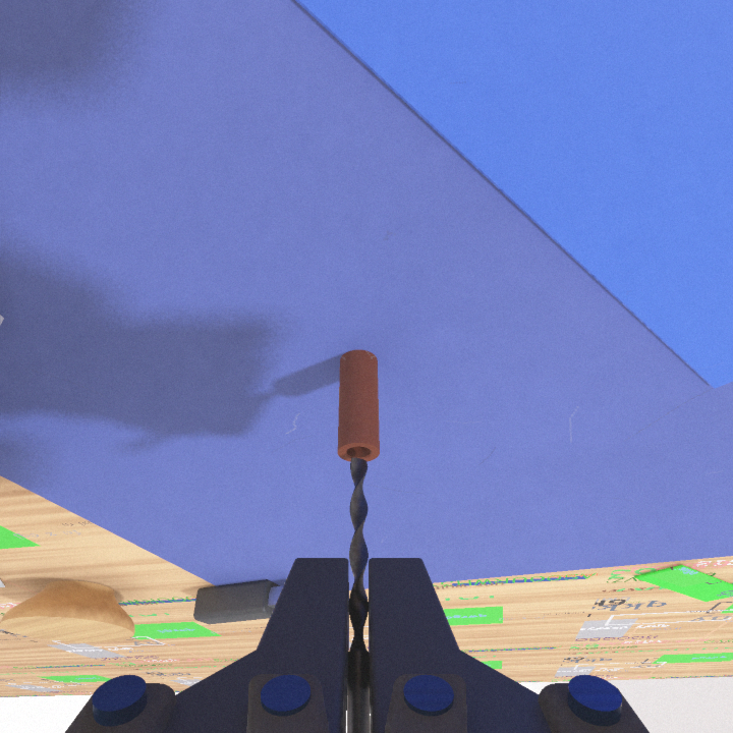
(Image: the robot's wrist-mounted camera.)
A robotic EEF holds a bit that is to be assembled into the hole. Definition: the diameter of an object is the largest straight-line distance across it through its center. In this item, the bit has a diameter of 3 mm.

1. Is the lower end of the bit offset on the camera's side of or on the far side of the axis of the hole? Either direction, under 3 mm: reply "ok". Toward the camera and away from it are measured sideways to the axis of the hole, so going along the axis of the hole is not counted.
ok
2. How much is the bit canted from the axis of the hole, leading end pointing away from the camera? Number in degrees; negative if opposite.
0
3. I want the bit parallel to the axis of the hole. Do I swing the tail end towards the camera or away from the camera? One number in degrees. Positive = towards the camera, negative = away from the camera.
0
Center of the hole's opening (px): (358, 453)
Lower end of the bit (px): (359, 460)
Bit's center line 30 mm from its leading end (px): (358, 652)
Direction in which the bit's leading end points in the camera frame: [0.00, -0.81, 0.59]
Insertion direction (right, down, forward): [0.00, -0.81, 0.59]
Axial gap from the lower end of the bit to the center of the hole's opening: 1 mm
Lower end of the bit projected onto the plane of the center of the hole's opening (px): (359, 453)
